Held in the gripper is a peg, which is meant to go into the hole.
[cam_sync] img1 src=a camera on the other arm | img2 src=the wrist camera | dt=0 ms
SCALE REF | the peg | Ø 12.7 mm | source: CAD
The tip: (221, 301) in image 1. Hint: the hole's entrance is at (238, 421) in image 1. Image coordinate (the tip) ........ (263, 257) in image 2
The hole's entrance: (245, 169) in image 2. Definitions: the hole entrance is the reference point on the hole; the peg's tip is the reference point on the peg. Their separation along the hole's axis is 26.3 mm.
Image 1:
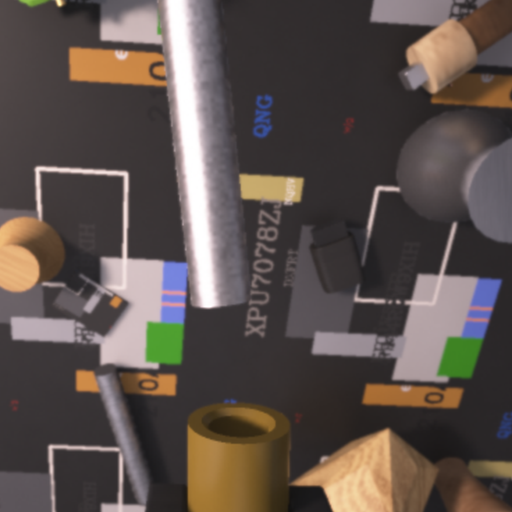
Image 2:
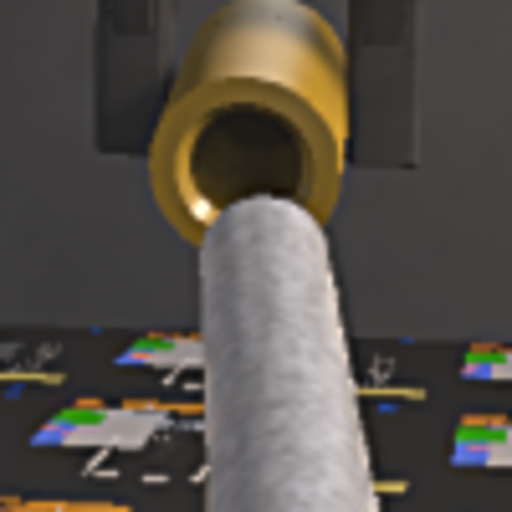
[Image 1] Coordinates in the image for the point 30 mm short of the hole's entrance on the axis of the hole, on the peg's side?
(239, 283)
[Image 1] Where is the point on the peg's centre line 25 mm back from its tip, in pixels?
(208, 181)
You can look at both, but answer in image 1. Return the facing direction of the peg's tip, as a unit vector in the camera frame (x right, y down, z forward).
[0.11, 0.99, 0.10]
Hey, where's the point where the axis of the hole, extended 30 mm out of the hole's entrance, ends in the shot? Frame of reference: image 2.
(222, 270)
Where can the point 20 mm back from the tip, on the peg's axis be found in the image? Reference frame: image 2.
(273, 348)
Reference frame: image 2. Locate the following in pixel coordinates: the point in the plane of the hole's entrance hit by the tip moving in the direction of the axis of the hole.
(278, 170)
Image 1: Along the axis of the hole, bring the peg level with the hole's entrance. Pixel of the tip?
(220, 421)
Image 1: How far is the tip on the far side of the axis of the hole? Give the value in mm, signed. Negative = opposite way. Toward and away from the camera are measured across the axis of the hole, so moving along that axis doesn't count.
0
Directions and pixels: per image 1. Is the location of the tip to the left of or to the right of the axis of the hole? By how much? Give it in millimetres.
4 mm left
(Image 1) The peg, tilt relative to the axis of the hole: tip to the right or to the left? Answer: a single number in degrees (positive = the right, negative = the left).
6
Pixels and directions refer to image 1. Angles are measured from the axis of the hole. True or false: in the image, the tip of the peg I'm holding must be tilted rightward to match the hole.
False
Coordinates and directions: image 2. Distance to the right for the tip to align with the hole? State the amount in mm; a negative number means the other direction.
-4
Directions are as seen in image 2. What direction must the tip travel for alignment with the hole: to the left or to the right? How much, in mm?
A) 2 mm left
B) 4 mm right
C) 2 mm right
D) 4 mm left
D
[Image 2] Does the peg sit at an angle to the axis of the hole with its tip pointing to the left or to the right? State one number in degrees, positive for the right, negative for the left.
-6
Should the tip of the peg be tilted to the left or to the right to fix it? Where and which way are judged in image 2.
The tip should be tilted to the right.
